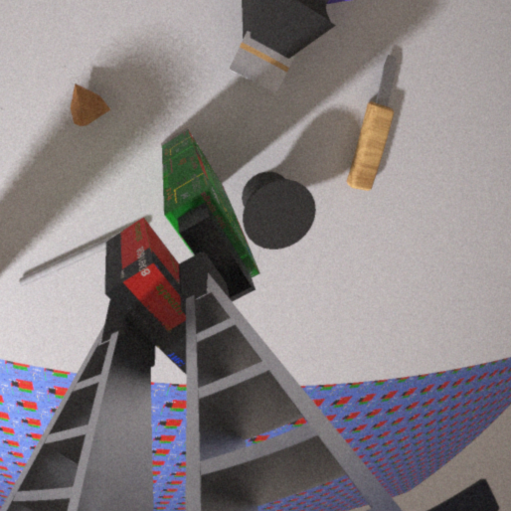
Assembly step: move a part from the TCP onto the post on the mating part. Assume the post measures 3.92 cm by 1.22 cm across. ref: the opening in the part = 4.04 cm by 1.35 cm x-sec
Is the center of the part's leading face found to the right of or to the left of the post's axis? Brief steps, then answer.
Leading end at (158, 271), post at (220, 263)
Gap along the axis ≈ 1.3 mm
Pushed straight on, it lands at (158, 269)
Its miss has a component of 62.1 px to the left
Scale that way ≈ 2.69 px/mm
Offset = 62.1 / 2.69 = 23.1 mm
So: left
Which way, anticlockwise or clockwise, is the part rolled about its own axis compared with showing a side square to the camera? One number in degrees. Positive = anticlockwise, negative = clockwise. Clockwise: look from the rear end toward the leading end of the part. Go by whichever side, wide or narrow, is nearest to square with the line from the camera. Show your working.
Across its leading end, its midline runs from (141, 282) to (176, 260)
Square to the camera, that would run from (137, 276) to (179, 266)
So it's rolled about 23° anticlockwise
So: 23
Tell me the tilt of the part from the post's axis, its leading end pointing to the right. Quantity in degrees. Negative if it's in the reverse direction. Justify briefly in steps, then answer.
Leading end at (158, 271)
30 mm back along its center line: (170, 323)
If it were straight, that would be at (159, 329)
The difference has a component of 12.6 px to the right
At about 3.33 px/mm, that's 12.6 / 3.33 = 3.8 mm
Its rear end leans asin(3.8 / 30) = 7° that way, so its leading end points to the left
So: -7
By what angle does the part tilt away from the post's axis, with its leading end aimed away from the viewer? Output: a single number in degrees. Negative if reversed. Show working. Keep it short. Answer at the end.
If it were straight, the part would be seen about 36° from end-on
It's seen about 32° from end-on
Its rear end leans 36 - 32 = 4° toward the viewer, so its leading end points away from the viewer
So: 4
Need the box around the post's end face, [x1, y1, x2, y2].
[179, 216, 255, 303]
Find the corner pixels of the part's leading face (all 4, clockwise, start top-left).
(106, 241), (143, 216), (205, 297), (171, 317)
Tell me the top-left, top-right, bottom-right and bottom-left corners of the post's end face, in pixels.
(179, 233), (209, 216), (255, 289), (229, 303)
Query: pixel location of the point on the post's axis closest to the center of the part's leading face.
(220, 265)
